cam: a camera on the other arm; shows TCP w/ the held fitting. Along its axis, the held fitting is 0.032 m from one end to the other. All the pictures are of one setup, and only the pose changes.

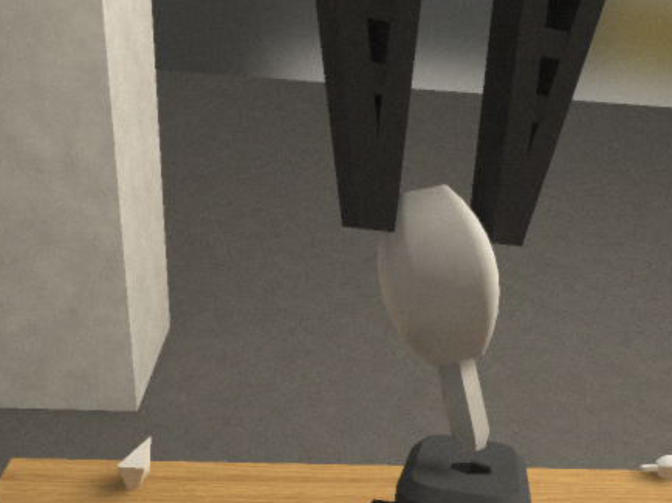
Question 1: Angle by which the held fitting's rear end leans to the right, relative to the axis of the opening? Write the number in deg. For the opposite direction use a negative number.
-19
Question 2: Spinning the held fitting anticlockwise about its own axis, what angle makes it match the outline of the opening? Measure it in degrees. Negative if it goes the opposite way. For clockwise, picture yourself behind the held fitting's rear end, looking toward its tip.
-16
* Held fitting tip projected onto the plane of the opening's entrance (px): (470, 470)
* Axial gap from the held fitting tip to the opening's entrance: 2.8 mm

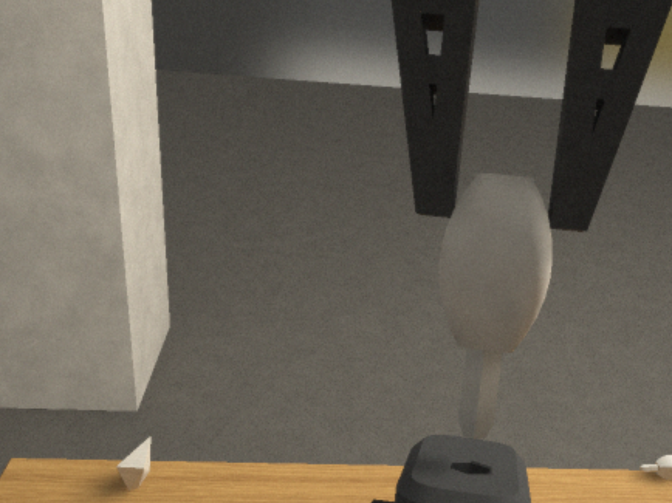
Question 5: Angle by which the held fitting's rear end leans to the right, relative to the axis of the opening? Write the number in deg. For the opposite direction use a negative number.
0
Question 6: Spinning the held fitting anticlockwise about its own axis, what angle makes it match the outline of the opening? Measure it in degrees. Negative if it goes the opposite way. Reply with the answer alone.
0
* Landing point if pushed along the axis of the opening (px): (470, 467)
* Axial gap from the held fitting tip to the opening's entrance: 4.0 mm

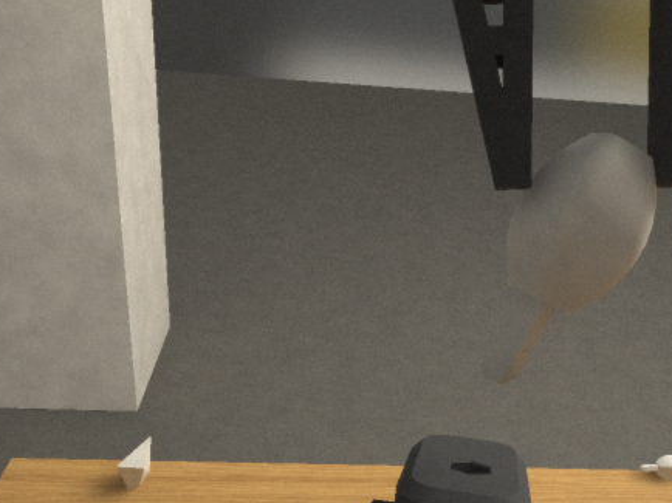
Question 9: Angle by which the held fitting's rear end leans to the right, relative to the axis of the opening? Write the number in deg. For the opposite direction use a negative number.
22
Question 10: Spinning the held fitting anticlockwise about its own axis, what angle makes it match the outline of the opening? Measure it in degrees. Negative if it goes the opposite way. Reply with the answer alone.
-22
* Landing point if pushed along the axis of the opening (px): (481, 468)
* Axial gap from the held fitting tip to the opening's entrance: 11.3 mm

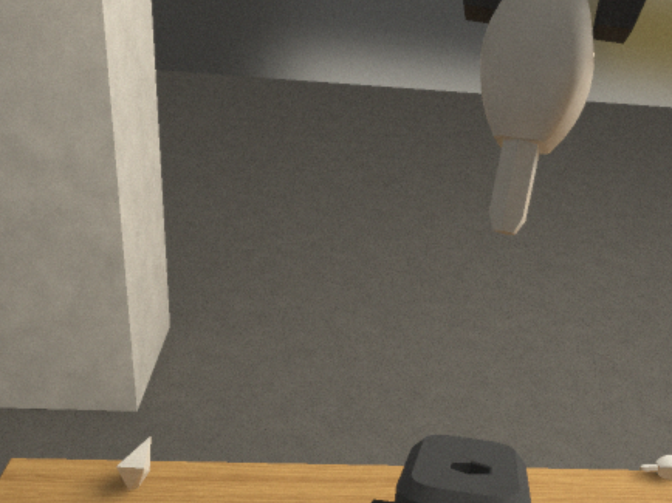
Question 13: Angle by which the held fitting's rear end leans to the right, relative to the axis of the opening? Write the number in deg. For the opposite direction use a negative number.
5
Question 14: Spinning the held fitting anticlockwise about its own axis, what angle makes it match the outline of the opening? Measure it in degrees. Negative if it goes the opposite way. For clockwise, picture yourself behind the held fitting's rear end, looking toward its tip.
11
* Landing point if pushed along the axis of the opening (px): (476, 460)
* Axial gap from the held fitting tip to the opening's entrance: 29.1 mm

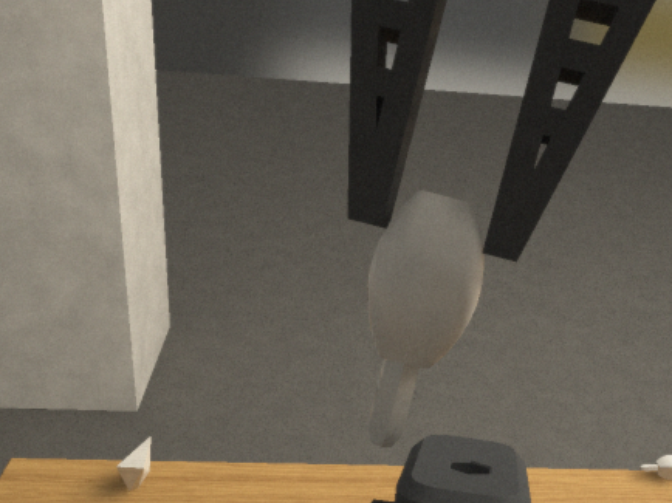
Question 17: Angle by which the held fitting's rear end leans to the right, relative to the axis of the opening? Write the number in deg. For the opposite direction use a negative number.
8
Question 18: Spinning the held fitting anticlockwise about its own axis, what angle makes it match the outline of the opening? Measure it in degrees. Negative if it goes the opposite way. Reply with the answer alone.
-12
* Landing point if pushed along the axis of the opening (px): (379, 453)
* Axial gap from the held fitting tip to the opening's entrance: 1.2 mm

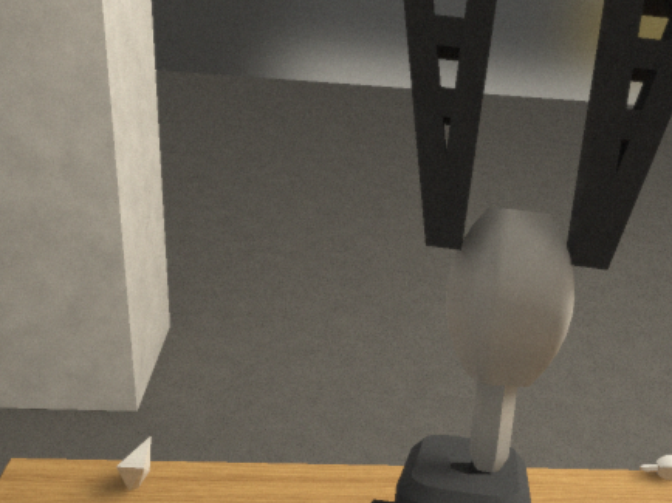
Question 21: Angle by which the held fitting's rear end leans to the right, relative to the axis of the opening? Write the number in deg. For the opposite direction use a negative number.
0
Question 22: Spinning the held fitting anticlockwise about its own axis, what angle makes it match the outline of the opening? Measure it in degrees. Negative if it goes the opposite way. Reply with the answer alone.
-21
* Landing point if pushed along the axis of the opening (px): (486, 469)
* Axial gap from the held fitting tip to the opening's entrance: 0.1 mm
